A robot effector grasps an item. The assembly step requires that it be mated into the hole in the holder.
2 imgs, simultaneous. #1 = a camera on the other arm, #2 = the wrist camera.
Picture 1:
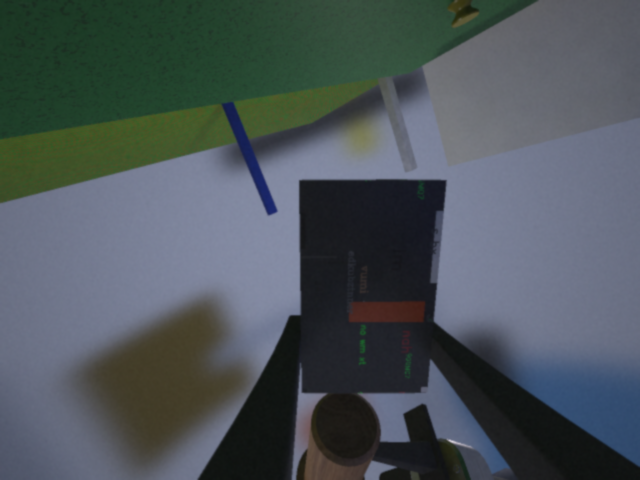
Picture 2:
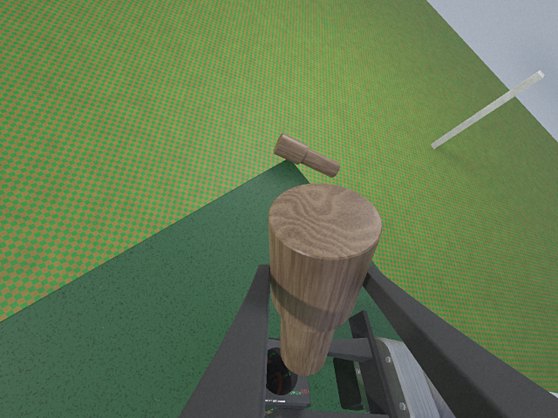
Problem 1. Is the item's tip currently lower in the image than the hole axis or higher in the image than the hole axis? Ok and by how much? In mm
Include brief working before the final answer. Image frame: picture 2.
Leading end at (302, 351), hole at (279, 370)
Gap along the axis ≈ 29.6 mm
Pushed straight in, it lands at (283, 364)
Its miss has a component of 6.5 px toward the top of the picture
Scale that way ≈ 1.57 px/mm
Offset = 6.5 / 1.57 = 4.1 mm
So: Higher, 4.1 mm

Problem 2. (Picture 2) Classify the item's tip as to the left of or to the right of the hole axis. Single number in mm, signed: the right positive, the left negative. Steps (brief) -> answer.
Leading end at (302, 351), hole at (279, 370)
Gap along the axis ≈ 29.6 mm
Pushed straight in, it lands at (283, 364)
Its miss has a component of 4.2 px to the right
Scale that way ≈ 1.28 px/mm
Offset = 4.2 / 1.28 = 3.3 mm
So: 3.3

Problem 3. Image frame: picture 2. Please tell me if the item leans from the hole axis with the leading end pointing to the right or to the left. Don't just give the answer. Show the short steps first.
Leading end at (302, 351)
50 mm back along its center line: (308, 313)
If it were straight, that would be at (348, 321)
The difference has a component of 34.8 px to the left
At about 1.66 px/mm, that's 34.8 / 1.66 = 21.0 mm
Its rear end leans asin(21.0 / 50) = 25° that way, so its leading end points to the right
So: Right

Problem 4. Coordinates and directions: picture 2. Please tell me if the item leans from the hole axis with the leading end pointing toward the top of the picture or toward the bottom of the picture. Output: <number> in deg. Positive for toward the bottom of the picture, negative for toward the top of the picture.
3
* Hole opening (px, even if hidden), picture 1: (356, 354)
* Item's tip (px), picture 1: (346, 422)
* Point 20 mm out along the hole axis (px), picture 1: (355, 397)
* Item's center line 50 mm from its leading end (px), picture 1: (334, 464)
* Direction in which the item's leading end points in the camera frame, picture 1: [0.06, -0.80, -0.60]
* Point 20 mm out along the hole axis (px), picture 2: (292, 361)
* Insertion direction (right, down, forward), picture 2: [-0.41, 0.66, 0.64]
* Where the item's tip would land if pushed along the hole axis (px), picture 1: (347, 359)

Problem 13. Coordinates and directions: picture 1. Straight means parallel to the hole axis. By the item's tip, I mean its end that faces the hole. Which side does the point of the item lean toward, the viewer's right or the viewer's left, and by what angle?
The viewer's right, 7°
